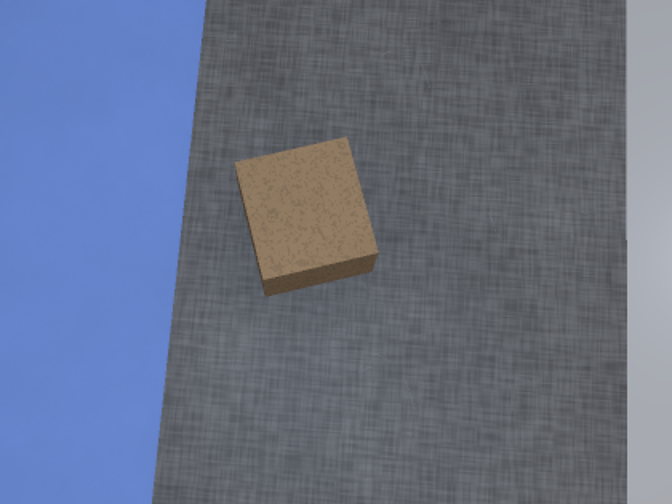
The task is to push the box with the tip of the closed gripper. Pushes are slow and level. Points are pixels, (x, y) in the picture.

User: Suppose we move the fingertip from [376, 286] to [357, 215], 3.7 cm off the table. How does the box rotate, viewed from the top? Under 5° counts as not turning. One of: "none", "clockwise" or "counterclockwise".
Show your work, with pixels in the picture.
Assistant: In the picture, it goes mostly up.
The center of mass is at [305, 218]. Projected to the push's height, it's at [305, 212].
The push's line passes right of the center of mass.
Pushing up, right of the center of mass, turns it counterclockwise.
Answer: counterclockwise
